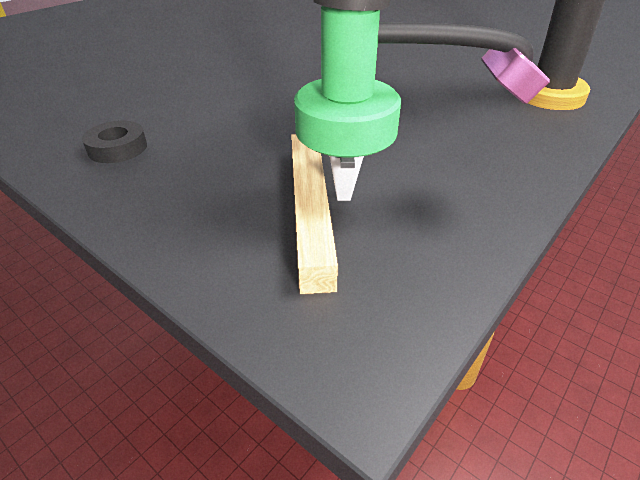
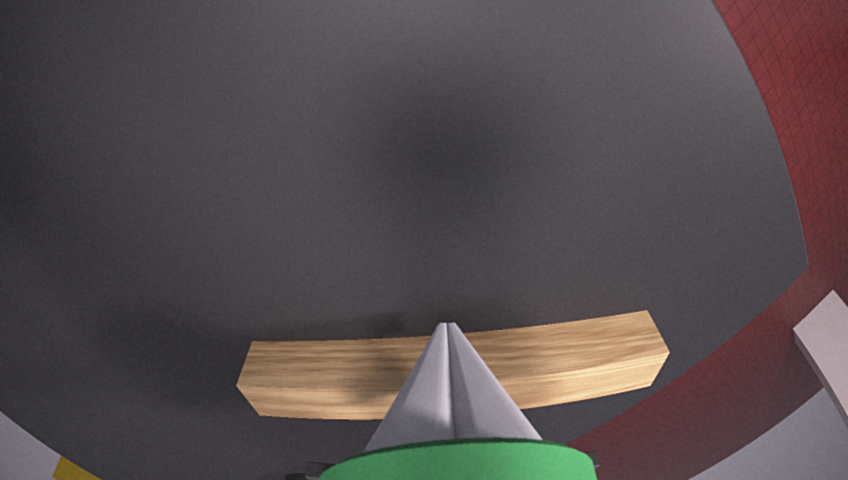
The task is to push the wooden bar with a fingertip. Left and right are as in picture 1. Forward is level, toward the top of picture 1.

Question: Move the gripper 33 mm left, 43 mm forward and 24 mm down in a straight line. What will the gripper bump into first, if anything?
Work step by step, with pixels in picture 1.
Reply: Path of the gripper's tip: [343, 199] to [309, 193]
Height above the table: 12 mm to -11 mm
After 15 mm, a finger hits the wooden bar at [325, 184].
Answer: The wooden bar
